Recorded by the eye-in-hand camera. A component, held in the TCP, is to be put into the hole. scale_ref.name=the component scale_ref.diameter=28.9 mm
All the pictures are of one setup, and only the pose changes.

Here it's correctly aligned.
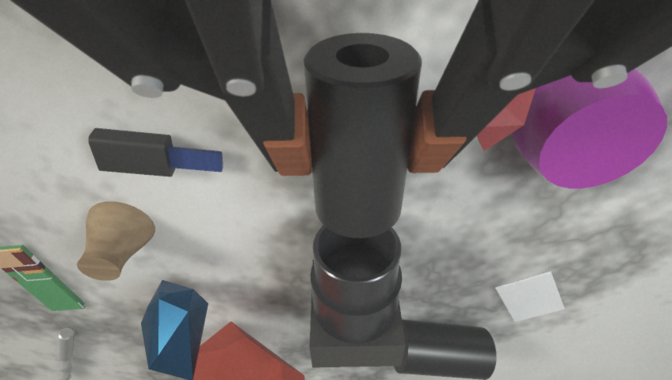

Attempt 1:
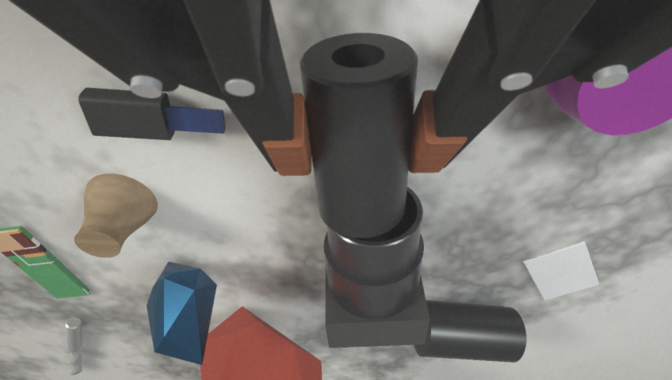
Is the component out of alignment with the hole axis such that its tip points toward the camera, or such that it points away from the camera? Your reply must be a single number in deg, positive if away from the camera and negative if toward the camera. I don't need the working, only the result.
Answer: 0
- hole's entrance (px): [373, 207]
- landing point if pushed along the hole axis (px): [361, 209]

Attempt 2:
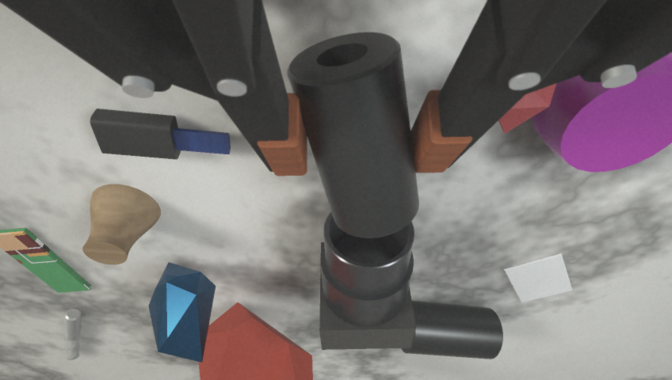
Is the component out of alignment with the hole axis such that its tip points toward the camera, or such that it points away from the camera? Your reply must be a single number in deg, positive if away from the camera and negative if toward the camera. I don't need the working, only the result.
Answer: -5
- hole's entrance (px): [368, 228]
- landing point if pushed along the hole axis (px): [372, 233]

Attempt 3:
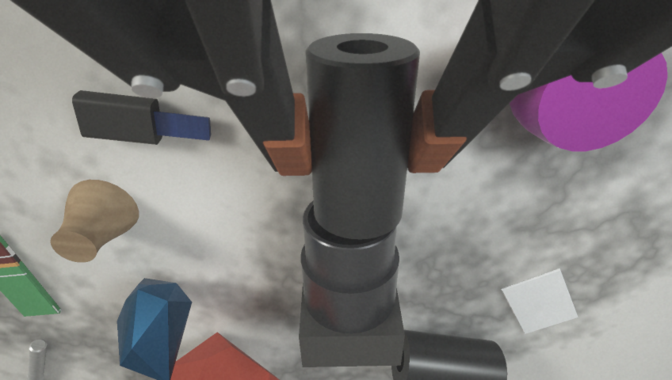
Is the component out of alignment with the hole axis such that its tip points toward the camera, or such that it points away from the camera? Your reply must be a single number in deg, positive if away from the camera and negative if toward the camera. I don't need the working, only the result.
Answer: -1
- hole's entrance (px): [349, 215]
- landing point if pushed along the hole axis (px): [357, 225]

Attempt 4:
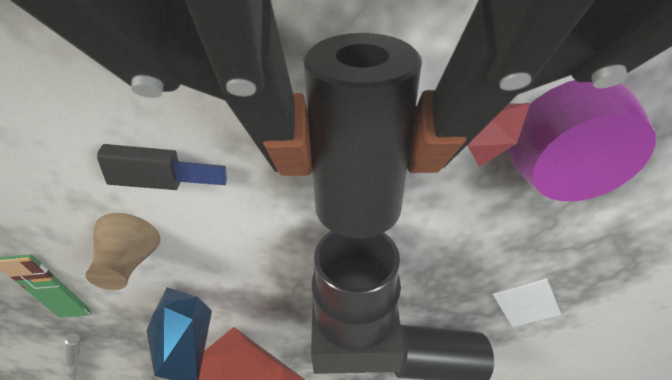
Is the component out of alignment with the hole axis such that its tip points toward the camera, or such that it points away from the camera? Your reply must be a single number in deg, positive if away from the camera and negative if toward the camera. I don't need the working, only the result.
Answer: 0
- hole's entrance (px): [356, 255]
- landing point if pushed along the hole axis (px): [356, 255]

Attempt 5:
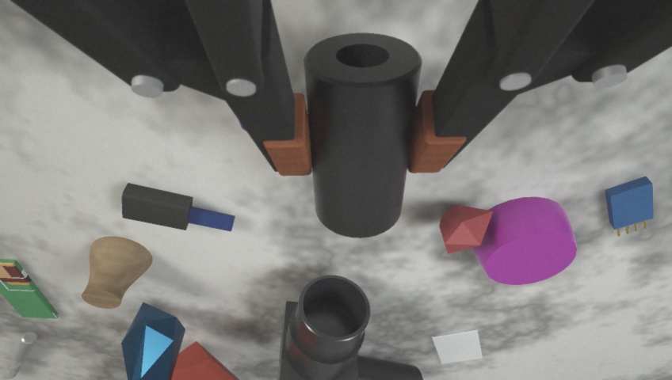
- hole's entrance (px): [335, 305]
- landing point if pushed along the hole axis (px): [324, 305]
